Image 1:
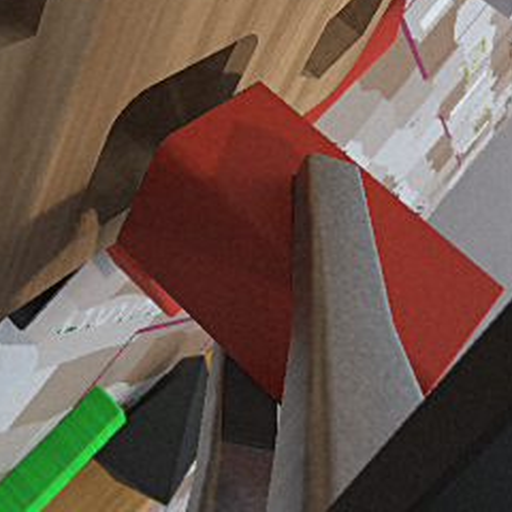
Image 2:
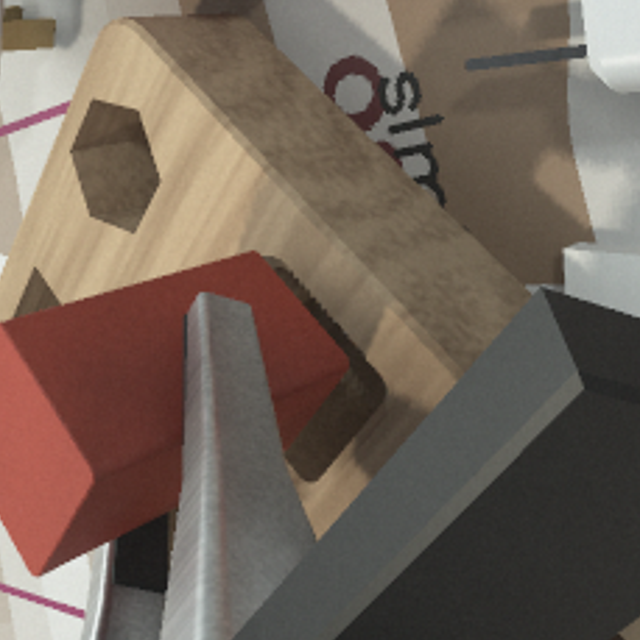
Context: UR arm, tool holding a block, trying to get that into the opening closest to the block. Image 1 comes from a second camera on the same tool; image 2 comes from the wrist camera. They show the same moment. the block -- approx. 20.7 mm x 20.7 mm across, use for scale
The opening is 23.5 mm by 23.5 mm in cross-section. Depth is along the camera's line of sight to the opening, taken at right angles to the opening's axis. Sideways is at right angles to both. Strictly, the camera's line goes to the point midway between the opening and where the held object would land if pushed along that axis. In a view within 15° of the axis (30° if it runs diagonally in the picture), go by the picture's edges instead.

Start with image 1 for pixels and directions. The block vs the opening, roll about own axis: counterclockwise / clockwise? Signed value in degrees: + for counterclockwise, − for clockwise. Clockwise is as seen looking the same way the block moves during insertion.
0

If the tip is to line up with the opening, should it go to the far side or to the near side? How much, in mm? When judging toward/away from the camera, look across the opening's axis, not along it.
near side, 4.8 mm

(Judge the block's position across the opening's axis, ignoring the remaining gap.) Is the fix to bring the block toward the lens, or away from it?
Toward the lens, 4.8 mm.
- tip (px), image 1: x=189, y=159
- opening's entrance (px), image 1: x=166, y=136
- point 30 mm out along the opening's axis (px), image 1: x=343, y=299
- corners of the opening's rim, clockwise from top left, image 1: x=128, y=107, x=253, y=40, x=195, y=158, x=75, y=235
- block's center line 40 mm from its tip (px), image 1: x=428, y=379
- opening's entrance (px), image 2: x=284, y=379
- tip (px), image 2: x=268, y=351
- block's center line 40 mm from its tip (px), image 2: x=19, y=449
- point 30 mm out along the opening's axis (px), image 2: x=116, y=451
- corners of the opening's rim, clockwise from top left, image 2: x=268, y=261, x=383, y=394, x=300, y=496, x=203, y=366
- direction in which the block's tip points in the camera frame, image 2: [0.74, -0.12, 0.66]
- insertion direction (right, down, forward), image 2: [0.74, -0.12, 0.67]
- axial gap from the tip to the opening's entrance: 3.0 mm
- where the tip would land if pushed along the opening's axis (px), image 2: x=282, y=345
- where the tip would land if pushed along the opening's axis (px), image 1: x=173, y=145
